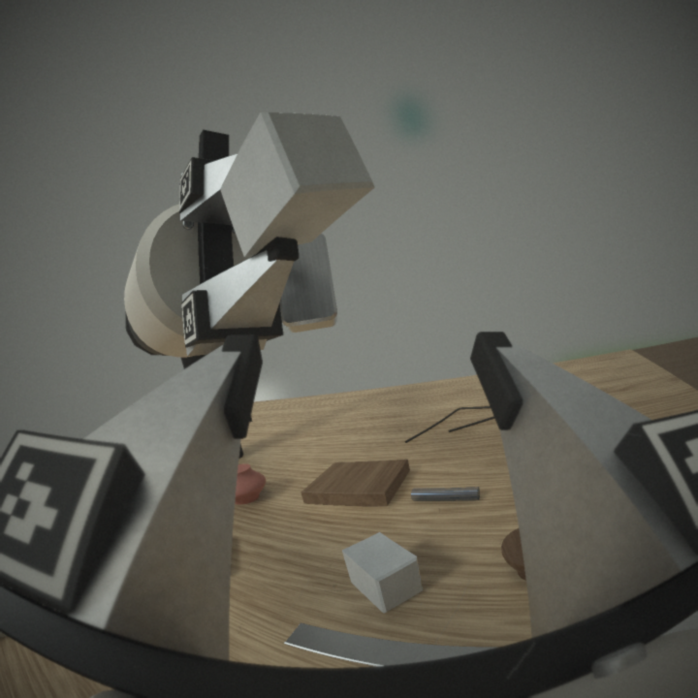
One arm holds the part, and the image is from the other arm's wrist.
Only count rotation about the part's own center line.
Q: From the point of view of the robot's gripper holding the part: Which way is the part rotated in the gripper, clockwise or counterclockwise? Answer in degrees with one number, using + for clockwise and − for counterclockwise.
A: +15
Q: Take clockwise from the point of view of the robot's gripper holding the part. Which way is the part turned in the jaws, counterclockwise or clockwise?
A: Clockwise
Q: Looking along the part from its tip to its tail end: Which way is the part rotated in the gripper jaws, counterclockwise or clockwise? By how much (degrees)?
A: Counterclockwise, 15 degrees
